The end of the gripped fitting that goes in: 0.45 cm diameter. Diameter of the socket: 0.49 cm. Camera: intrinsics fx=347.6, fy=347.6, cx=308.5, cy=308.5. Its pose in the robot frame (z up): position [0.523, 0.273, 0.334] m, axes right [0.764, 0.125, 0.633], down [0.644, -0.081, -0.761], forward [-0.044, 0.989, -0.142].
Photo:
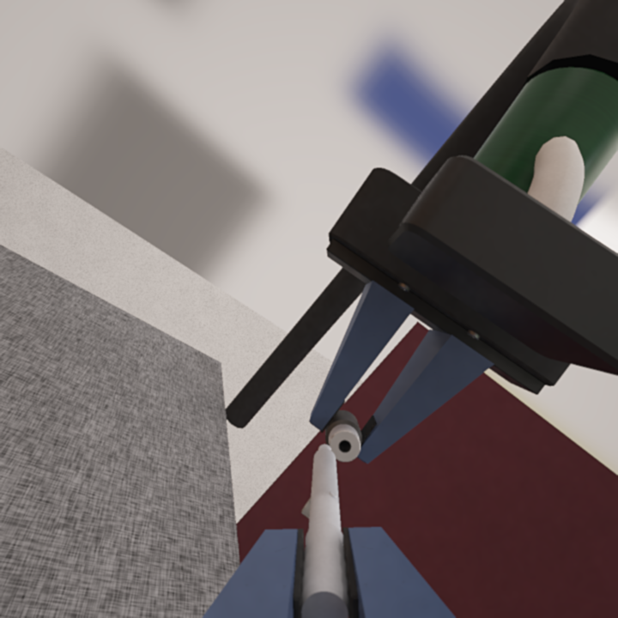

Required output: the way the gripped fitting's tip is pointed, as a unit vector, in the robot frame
[-0.01, 0.99, -0.11]

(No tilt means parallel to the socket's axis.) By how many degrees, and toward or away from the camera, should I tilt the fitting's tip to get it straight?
2 degrees, away from the camera.

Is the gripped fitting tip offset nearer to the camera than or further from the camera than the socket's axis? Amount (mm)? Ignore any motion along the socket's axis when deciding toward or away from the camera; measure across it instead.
Nearer, 5.3 mm

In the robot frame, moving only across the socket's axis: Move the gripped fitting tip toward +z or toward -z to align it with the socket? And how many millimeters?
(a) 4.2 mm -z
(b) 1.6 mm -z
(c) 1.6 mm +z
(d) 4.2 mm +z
c
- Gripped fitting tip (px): x=324, y=450
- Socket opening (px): x=344, y=446
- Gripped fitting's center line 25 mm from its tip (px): x=324, y=486
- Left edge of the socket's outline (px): x=338, y=446
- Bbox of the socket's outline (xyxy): [338, 440, 350, 452]
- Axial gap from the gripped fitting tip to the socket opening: 16.9 mm
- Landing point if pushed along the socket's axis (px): x=324, y=434
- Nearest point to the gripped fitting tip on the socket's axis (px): x=347, y=464
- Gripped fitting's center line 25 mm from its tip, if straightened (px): x=324, y=484
